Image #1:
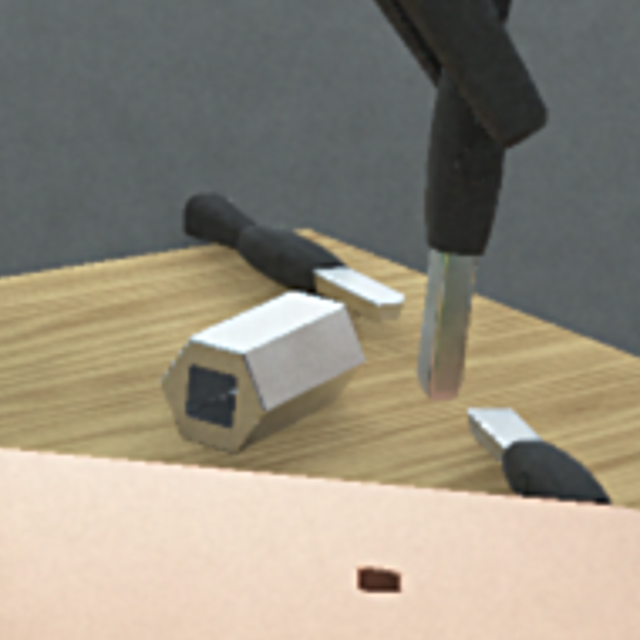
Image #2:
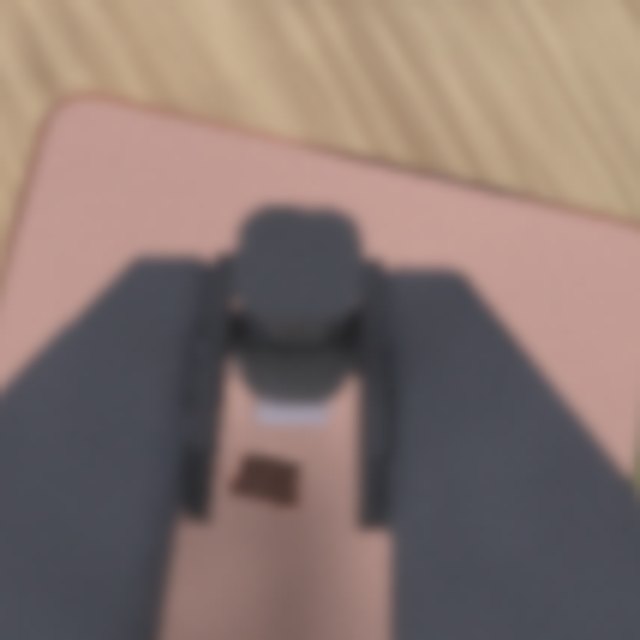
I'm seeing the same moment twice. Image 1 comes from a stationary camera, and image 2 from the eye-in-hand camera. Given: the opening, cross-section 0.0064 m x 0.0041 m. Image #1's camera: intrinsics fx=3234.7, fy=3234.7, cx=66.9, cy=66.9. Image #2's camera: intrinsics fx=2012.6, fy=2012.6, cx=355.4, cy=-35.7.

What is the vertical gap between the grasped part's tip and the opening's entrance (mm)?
19 mm
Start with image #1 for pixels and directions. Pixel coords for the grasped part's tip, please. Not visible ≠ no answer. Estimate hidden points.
(438, 394)
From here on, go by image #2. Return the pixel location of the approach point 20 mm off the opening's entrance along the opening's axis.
(286, 450)
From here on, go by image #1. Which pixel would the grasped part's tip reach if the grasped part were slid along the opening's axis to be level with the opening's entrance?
(417, 582)
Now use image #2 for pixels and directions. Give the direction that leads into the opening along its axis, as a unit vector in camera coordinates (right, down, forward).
[-0.11, 0.34, 0.93]
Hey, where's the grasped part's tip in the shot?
(292, 405)
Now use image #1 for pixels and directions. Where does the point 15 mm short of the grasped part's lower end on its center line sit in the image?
(456, 240)
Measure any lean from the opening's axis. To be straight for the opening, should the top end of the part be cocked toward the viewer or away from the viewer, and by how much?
Toward the viewer, 4.3°
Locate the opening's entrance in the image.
(380, 580)
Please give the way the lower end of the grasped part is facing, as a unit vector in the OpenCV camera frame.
[-0.10, 0.98, 0.16]
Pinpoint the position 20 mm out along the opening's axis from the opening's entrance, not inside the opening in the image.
(401, 382)
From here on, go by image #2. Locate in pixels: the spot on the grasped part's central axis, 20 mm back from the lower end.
(294, 355)
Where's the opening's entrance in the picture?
(269, 478)
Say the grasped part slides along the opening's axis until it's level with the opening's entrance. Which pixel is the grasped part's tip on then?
(275, 436)
